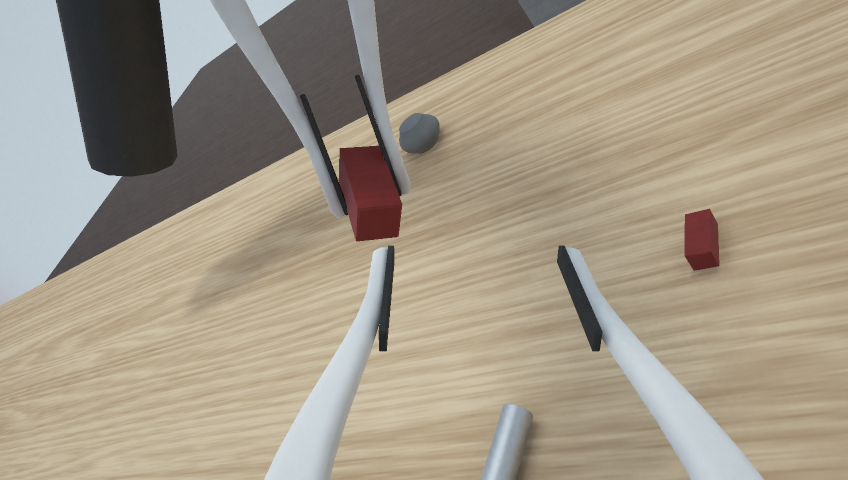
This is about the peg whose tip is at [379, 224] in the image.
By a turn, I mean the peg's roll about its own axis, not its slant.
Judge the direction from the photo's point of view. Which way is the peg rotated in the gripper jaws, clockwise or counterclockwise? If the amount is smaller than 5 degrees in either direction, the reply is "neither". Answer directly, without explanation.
clockwise
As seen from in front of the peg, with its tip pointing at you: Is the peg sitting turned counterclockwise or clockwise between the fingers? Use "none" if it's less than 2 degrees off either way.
clockwise
